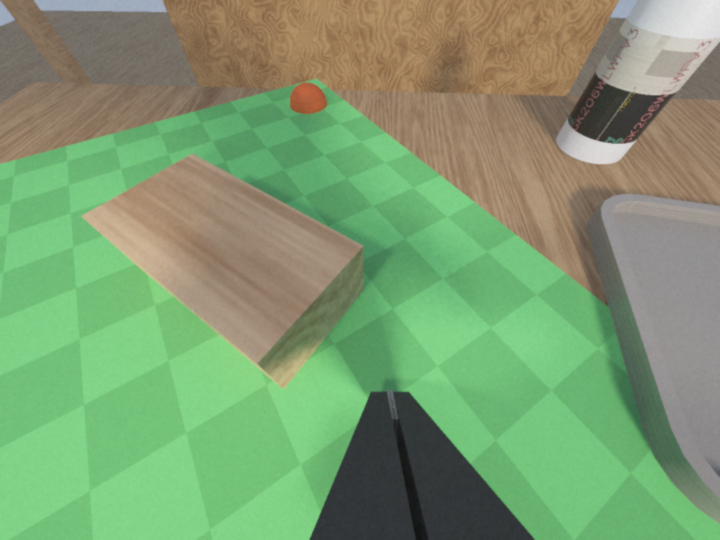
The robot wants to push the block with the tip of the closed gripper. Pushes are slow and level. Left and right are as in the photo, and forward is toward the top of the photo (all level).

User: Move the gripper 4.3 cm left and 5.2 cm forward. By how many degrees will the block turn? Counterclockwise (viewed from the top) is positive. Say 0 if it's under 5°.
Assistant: 8
